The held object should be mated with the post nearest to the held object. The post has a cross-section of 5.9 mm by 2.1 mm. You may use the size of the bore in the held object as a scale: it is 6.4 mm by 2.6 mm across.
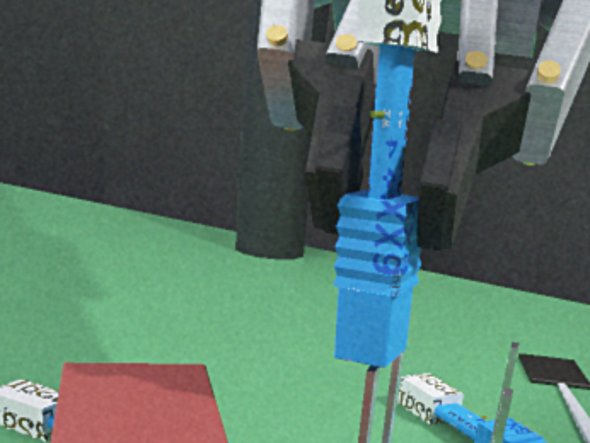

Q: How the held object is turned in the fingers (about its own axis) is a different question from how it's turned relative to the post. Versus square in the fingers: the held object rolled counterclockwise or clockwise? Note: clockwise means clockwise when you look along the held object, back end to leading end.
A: clockwise
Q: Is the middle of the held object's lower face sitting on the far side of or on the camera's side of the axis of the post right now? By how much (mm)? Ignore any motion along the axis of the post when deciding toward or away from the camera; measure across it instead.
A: 1.0 mm to the far side
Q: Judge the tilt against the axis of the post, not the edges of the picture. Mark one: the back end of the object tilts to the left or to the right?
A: left
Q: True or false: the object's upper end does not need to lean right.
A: false
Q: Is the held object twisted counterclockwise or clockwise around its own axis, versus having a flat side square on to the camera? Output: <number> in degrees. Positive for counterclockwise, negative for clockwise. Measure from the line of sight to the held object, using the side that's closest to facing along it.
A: -18
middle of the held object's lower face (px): (371, 353)
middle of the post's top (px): (373, 367)
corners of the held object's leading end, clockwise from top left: (332, 358), (358, 339), (407, 349), (385, 368)
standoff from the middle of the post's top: 3.0 mm
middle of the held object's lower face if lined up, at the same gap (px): (374, 355)
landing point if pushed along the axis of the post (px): (369, 365)
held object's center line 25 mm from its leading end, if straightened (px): (384, 243)
